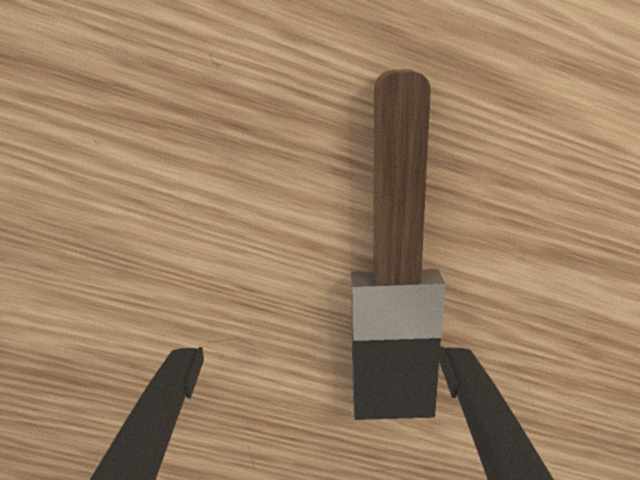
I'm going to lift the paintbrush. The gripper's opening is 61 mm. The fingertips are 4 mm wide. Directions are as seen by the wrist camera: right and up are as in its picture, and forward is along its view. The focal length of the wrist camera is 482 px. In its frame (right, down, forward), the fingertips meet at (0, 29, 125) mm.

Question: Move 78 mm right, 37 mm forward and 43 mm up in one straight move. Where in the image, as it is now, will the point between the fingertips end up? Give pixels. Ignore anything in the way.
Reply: (552, 199)

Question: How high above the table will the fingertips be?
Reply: 29 mm

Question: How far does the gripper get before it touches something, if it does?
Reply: All the way

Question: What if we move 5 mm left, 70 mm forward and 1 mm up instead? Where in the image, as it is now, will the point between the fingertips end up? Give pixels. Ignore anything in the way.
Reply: (309, 309)

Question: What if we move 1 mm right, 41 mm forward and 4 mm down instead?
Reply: (323, 335)

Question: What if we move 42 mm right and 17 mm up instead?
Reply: (482, 286)

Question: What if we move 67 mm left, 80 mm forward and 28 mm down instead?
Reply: (164, 375)

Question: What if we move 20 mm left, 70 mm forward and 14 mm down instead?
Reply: (270, 347)

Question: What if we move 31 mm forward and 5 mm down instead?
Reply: (320, 345)

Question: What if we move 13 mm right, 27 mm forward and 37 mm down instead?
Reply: (363, 451)
